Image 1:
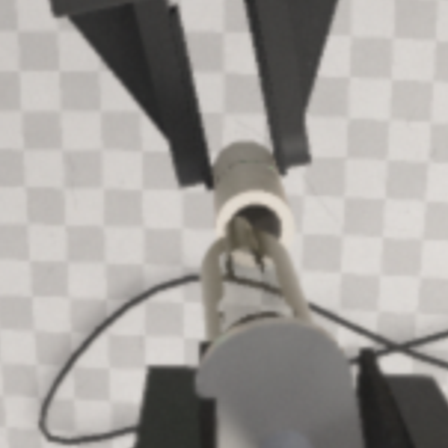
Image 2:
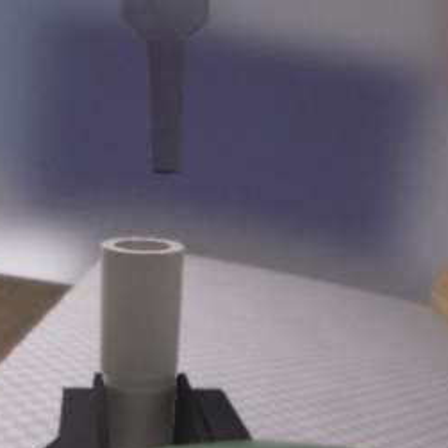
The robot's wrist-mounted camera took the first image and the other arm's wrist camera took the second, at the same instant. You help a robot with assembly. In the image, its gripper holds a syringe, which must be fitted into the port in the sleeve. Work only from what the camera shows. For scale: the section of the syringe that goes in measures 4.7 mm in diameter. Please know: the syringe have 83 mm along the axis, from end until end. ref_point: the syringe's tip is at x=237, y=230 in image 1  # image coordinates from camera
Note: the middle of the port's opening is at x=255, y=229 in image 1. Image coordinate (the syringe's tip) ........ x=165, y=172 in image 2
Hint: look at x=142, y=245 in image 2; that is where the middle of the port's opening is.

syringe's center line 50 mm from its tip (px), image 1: x=268, y=370
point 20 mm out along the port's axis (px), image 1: x=263, y=274
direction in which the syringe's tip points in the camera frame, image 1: [-0.01, -0.38, 0.92]
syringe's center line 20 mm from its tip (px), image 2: x=164, y=18
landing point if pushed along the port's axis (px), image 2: x=162, y=250
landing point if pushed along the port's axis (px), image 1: x=234, y=209
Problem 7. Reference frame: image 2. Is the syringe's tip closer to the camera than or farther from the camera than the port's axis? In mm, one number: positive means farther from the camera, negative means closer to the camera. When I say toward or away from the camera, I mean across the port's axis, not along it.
-3.2
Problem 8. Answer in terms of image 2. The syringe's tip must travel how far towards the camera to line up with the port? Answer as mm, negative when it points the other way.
-3.2
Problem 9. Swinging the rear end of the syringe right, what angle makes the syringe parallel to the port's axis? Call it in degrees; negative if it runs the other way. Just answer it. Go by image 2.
1.4
